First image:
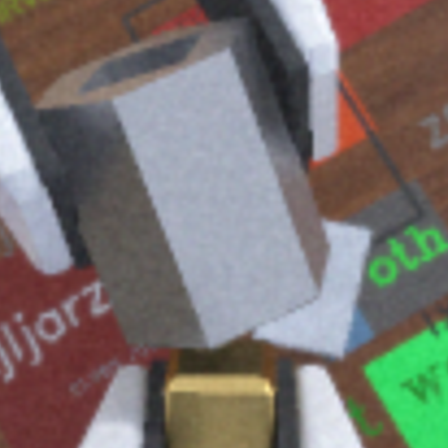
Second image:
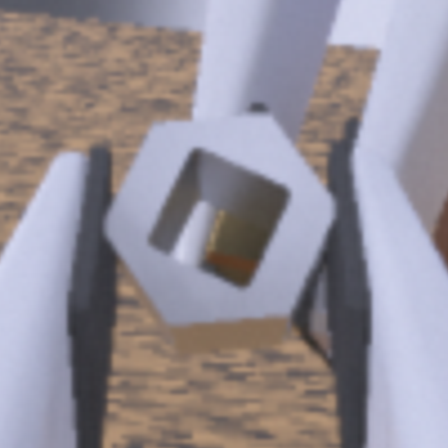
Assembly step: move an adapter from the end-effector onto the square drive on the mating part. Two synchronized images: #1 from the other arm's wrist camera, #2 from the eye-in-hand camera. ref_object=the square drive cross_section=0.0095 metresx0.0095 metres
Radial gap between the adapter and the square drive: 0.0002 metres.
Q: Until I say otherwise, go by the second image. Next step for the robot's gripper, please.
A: Swing the adapter's rear end 19° left and 6° up in the image, pivoting on its leading end. Twist it 8° counterclockwise, as seen from its rear end. Shift the adapter 2.3 mm right and 4.8 mm up in the image. Then slide it straight on.
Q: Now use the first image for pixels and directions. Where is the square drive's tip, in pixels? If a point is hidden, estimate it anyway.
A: [221, 357]
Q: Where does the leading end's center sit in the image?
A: [232, 298]
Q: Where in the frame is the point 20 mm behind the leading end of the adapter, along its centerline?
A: [153, 94]
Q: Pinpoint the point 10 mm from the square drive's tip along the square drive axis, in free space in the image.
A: [221, 251]
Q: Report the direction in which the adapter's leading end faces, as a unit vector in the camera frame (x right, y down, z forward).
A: [0.34, 0.87, 0.35]
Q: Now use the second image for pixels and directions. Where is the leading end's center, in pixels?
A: [221, 262]
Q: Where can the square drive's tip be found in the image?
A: [253, 225]
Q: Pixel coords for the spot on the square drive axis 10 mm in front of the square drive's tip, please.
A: [222, 195]
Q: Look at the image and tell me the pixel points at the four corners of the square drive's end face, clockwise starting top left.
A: [230, 182], [298, 197], [276, 269], [208, 252]
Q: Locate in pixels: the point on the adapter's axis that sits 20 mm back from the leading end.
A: [220, 223]
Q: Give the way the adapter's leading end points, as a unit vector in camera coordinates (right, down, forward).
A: [0.01, 0.32, 0.95]
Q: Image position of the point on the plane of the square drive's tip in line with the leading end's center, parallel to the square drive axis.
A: [232, 271]
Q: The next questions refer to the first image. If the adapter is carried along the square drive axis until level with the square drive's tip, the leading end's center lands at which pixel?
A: [232, 332]
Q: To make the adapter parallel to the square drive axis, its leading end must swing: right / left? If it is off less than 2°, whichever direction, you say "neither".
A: Left
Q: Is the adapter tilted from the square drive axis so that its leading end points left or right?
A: Right
